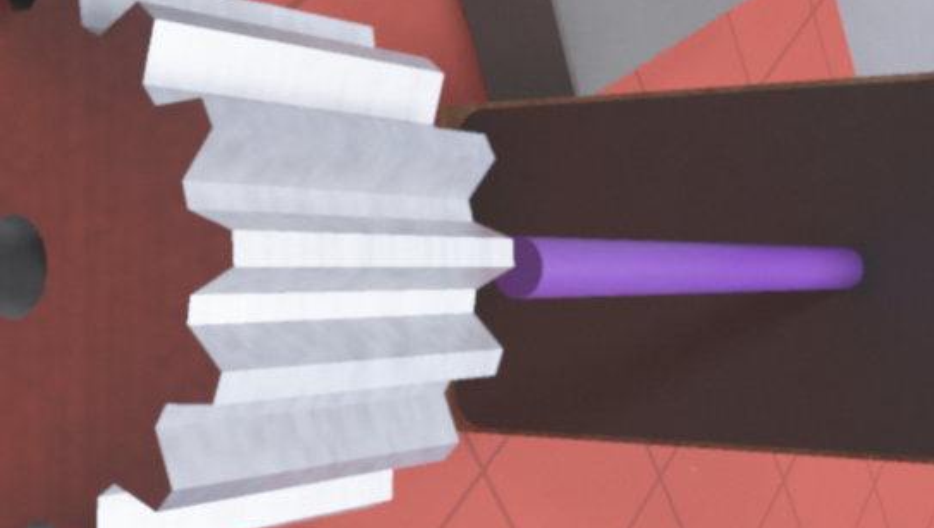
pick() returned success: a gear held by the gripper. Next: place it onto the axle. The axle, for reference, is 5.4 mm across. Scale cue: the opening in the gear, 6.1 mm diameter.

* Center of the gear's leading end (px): (314,266)
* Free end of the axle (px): (517,267)
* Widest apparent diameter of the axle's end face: 62 px
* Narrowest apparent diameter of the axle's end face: 50 px
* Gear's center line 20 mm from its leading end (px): (69,266)
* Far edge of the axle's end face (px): (492,267)
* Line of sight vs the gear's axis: 45°
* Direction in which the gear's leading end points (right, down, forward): [0.47, 0.00, 0.88]
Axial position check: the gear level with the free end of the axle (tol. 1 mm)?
No
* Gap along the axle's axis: 24.3 mm
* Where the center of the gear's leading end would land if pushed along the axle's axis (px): (517,267)
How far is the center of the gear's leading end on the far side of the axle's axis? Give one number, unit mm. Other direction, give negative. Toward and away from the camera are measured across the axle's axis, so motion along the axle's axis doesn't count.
0.1
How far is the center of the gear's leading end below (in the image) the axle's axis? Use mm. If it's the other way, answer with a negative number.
0.0
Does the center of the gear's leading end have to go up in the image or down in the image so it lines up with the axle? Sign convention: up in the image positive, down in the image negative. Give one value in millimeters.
0.0
